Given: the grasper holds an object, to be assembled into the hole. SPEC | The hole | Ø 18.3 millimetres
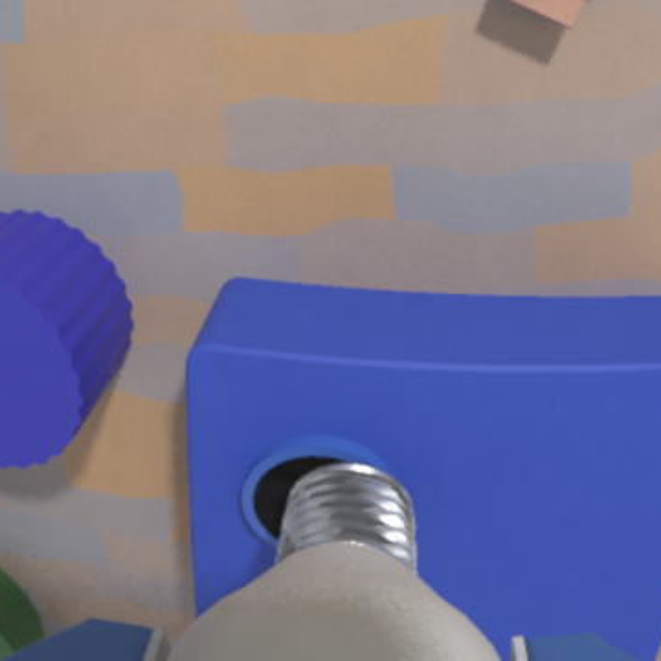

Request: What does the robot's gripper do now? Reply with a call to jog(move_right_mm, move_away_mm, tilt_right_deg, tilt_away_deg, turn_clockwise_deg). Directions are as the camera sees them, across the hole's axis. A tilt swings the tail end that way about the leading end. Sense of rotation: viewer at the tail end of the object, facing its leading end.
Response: jog(-3.9, 1.4, 0, 0, 0)
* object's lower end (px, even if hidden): (350, 507)
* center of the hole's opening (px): (320, 507)
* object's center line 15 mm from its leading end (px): (345, 581)
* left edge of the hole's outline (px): (252, 498)
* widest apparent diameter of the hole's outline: 137 px
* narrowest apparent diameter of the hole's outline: 97 px
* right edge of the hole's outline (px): (388, 513)
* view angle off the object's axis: 39 deg
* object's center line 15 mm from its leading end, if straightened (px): (344, 581)
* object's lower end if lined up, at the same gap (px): (319, 512)
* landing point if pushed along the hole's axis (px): (350, 502)
